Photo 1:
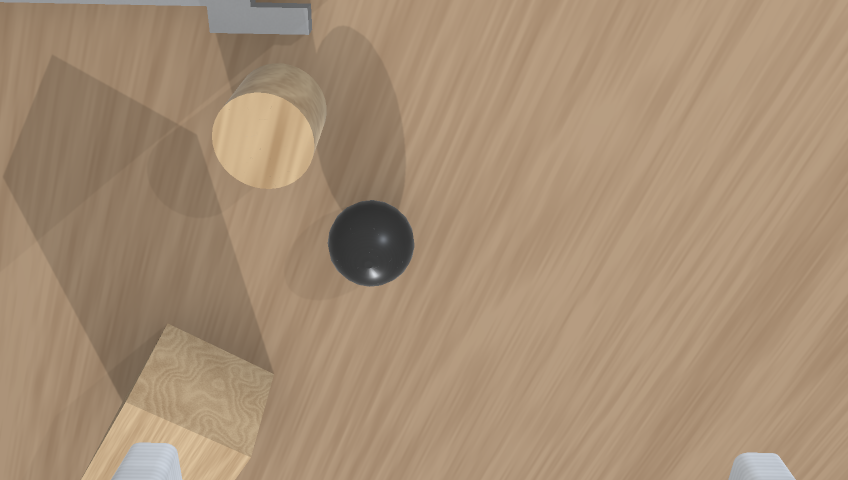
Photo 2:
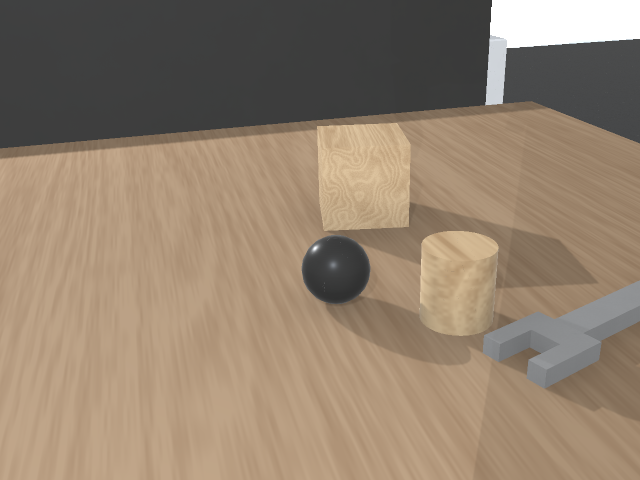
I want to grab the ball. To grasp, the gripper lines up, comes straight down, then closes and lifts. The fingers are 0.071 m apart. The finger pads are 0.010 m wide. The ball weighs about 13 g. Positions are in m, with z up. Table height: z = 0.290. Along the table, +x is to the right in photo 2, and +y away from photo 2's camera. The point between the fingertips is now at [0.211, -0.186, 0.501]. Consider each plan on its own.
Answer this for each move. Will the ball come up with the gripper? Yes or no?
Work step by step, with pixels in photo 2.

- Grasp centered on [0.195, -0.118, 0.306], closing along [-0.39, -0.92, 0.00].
Open fingertips: [318, 305] and [368, 247]
Their height above the table: 0.016 m
Way in: clear.
The fingers overlap it by 0.019 m from their tips.
Width at the pads: 0.033 m
Once gripped, the pads press on it about 10° from head-on.
Weight: about 13 g
Center of mass: [335, 269], 0.006 m horizontally from the middle of where it's gripped
The pads can hold that.
Answer: Yes

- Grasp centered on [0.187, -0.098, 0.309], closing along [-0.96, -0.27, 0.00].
Open fingertips: [263, 262] and [392, 244]
Their height above the table: 0.019 m
Way in: clear.
The fingers overlap it by 0.011 m from their tips.
They meet a corner or a slope.
That's too steep for friction to hold.
Answer: No

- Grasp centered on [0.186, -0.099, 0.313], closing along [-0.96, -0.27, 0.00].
Open fingertips: [261, 255] and [391, 237]
Their height above the table: 0.023 m
Way in: clear.
The fingers overlap it by 0.007 m from their tips.
They meet a corner or a slope.
That's too steep for friction to hold.
Answer: No
